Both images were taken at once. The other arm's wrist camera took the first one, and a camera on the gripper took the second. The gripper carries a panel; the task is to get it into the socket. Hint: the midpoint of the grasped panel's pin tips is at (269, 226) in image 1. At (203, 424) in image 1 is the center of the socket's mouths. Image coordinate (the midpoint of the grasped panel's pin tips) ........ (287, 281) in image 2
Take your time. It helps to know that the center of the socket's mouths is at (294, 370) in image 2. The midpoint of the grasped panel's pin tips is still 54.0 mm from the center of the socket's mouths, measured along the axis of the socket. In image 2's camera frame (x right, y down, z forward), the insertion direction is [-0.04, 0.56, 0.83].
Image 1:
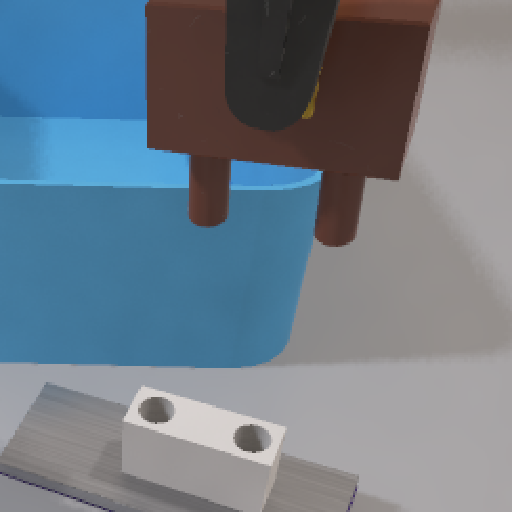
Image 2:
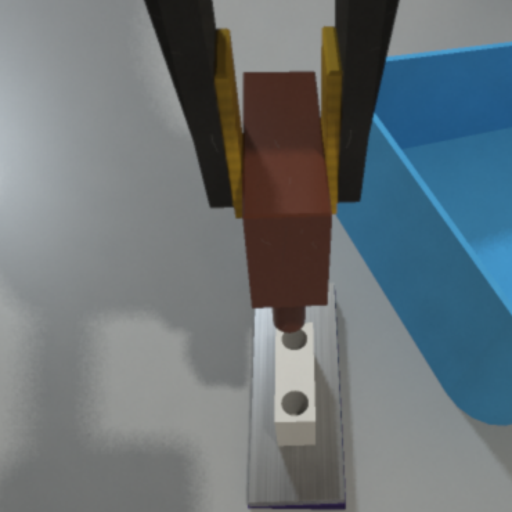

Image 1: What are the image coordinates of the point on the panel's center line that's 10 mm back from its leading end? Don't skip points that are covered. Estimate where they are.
(274, 175)
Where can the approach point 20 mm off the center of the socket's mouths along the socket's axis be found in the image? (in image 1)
(212, 357)
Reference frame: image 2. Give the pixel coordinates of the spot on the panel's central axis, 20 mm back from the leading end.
(285, 216)
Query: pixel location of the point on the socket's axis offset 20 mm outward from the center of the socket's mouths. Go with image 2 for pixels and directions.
(292, 334)
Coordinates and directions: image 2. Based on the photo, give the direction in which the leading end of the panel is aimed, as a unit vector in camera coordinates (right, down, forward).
[-0.06, 0.61, 0.79]
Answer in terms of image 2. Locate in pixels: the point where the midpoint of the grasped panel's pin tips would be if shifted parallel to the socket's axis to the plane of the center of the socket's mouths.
(294, 391)
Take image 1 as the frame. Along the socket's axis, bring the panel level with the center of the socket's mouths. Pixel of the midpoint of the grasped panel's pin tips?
(235, 434)
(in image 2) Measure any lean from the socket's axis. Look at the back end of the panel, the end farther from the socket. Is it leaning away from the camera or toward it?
Away
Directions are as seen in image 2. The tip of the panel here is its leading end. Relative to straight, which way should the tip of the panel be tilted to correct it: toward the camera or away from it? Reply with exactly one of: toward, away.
away
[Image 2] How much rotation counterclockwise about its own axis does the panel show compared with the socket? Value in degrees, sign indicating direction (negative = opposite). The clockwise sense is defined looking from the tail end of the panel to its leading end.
+2
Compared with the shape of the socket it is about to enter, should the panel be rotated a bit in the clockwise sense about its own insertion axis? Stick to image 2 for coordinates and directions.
Yes
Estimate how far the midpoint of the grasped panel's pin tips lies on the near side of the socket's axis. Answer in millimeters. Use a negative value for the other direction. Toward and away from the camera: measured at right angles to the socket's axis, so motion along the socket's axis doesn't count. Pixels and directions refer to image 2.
+7.0
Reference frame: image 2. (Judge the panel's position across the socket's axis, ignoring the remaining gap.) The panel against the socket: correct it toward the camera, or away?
away
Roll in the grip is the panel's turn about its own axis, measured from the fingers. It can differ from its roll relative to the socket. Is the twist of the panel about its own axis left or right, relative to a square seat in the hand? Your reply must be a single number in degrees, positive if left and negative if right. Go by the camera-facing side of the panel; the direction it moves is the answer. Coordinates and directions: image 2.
0
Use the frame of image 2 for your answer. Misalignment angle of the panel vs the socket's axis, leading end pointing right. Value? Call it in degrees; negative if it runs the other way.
-1
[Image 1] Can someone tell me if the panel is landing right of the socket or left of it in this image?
It's landing right of it.
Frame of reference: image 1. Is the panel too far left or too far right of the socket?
right
